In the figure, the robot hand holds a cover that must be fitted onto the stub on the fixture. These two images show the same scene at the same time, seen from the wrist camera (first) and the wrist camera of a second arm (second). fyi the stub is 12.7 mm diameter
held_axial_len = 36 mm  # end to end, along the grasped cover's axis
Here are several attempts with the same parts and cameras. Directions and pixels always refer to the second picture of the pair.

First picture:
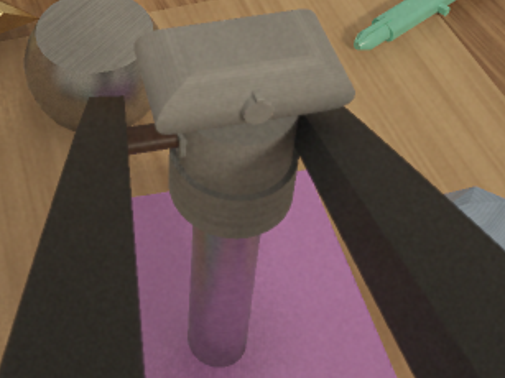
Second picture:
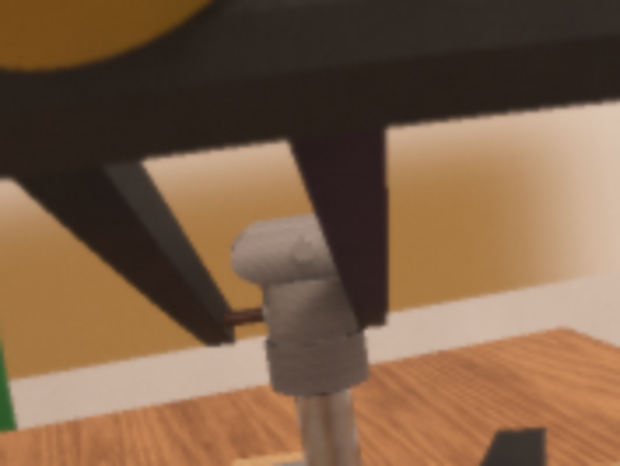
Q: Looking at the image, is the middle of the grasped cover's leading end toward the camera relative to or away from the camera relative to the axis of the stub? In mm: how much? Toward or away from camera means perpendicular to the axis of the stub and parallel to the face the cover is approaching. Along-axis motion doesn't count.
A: 0.0 mm

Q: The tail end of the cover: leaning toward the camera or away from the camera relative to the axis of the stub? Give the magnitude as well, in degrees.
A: 0 deg
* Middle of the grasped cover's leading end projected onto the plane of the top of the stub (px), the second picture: (322, 388)

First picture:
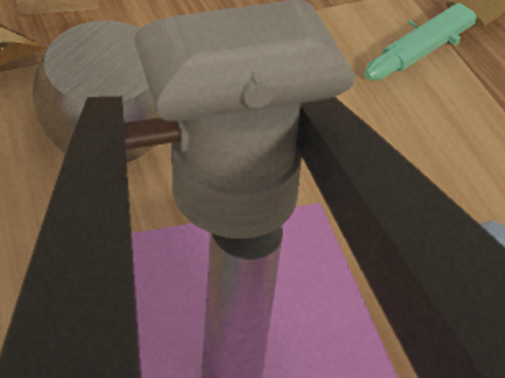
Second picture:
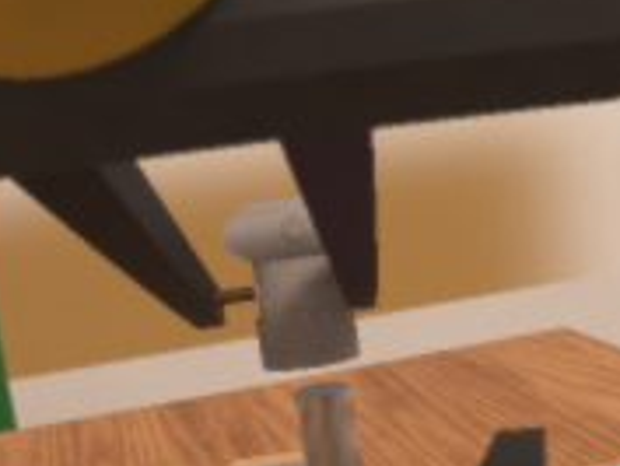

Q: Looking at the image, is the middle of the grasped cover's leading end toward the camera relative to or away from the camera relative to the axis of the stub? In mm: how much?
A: Away, 4.5 mm

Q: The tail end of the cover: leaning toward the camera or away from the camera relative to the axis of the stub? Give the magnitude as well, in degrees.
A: Away, 5 deg
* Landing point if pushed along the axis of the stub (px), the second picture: (315, 385)
